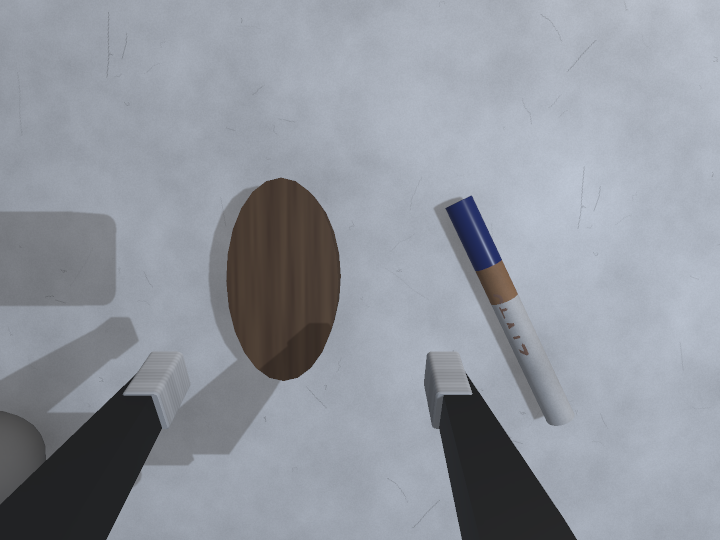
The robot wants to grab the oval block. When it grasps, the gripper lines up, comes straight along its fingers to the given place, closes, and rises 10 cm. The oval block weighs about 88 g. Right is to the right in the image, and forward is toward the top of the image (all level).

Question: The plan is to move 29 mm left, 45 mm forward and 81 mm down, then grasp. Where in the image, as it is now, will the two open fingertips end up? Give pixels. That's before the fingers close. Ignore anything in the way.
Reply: (195, 239) and (346, 239)

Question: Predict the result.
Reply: It's held firmly, and lifts cleanly.

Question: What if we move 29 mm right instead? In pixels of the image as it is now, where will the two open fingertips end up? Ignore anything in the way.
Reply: (274, 368) and (512, 368)

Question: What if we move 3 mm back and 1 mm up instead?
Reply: (186, 378) and (425, 378)

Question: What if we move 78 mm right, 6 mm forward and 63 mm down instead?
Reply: (401, 317) and (563, 317)

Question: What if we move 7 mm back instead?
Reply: (186, 389) and (423, 389)

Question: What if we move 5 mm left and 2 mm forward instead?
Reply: (172, 363) and (410, 363)

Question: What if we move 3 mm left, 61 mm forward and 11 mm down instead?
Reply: (186, 191) and (412, 191)

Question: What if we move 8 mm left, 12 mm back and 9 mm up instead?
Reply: (152, 414) and (404, 414)
